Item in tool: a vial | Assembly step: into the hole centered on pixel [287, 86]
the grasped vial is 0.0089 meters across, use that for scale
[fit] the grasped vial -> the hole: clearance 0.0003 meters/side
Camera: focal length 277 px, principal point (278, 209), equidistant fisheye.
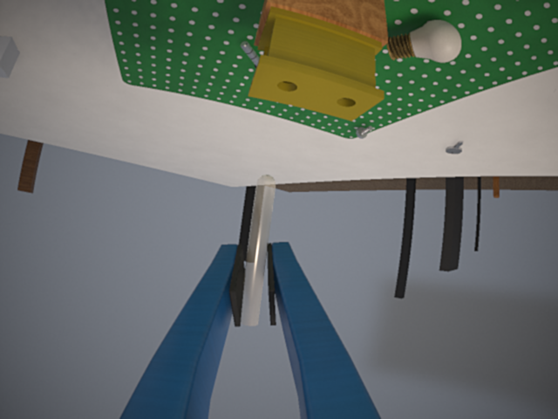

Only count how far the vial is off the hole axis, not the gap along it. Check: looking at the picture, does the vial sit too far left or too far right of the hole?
Too far left

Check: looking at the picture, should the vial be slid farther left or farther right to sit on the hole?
Farther right

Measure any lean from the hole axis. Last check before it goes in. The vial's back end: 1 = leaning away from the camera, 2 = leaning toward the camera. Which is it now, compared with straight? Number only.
2

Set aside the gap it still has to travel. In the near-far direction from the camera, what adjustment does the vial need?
Move it nearer the camera.

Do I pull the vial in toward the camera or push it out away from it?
Pull it in toward the camera, 12.2 mm.
